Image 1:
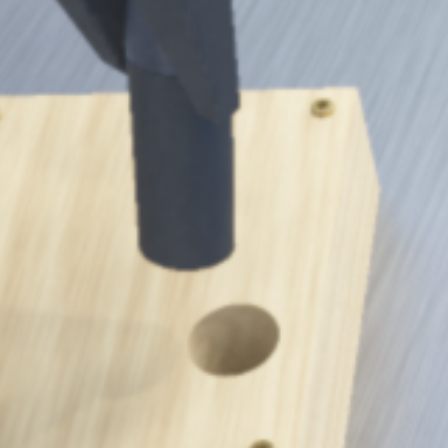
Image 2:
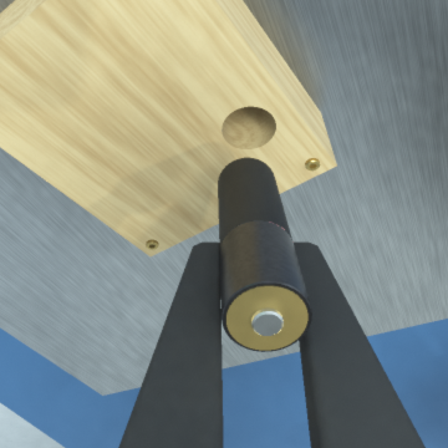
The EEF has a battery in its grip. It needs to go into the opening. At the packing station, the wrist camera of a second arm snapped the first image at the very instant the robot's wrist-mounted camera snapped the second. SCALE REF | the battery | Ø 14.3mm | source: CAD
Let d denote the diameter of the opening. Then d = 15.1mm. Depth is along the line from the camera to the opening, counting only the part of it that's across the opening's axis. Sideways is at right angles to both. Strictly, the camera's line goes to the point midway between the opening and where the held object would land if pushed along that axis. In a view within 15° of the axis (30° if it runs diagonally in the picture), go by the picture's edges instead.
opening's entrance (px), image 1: (233, 339)
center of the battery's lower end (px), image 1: (187, 246)
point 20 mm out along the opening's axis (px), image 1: (201, 256)
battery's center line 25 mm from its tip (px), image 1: (181, 93)
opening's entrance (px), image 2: (248, 128)
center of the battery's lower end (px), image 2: (246, 183)
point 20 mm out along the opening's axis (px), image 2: (255, 179)
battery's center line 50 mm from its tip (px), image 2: (267, 319)
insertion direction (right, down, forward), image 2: [-0.03, -0.72, 0.70]
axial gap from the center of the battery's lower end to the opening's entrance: 21.0 mm
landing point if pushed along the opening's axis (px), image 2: (240, 130)
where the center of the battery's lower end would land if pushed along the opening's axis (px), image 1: (221, 334)
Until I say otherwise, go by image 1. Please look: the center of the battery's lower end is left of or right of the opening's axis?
left
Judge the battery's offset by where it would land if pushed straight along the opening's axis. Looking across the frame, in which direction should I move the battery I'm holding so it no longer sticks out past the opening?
To the right.
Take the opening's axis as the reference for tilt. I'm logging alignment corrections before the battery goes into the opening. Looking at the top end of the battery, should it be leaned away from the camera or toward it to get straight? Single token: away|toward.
toward
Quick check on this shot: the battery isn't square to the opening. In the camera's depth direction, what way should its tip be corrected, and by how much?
Away from the camera, 11°
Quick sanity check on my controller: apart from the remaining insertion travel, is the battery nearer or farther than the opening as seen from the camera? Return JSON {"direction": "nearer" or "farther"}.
{"direction": "farther"}
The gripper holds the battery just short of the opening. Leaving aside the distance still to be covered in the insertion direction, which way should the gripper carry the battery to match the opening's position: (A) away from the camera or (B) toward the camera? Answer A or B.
B
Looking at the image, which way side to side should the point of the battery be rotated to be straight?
Right
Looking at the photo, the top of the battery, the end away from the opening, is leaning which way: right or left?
right
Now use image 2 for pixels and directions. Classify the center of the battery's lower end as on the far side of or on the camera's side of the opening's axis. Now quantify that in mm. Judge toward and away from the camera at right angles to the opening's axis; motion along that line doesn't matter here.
0.0 mm
